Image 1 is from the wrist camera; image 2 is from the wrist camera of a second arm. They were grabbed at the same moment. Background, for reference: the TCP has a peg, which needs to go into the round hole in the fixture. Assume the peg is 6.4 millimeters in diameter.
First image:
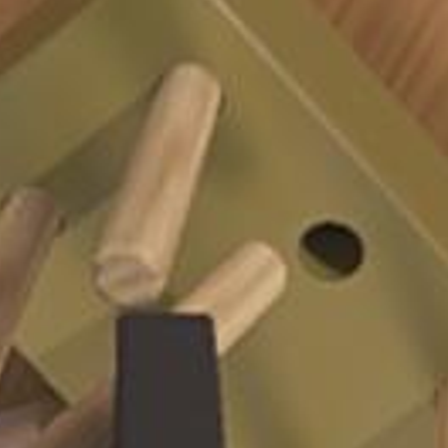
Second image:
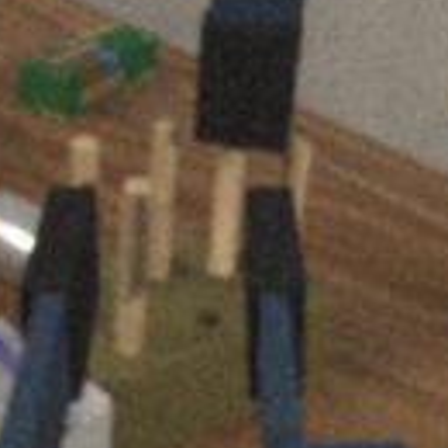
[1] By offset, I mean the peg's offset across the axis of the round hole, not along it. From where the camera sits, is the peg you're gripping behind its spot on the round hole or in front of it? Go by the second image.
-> Behind
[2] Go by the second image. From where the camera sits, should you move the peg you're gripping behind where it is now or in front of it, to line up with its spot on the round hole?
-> In front
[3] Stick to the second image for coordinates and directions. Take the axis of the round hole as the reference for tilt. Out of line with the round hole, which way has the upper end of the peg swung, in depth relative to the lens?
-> Away from the lens
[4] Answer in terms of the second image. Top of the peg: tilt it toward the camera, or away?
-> Toward
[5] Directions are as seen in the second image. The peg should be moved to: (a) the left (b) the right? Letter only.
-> a
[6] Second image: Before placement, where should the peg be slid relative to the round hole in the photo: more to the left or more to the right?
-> It should be slid more to the left.
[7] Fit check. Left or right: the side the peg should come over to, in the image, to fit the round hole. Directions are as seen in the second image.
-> Left
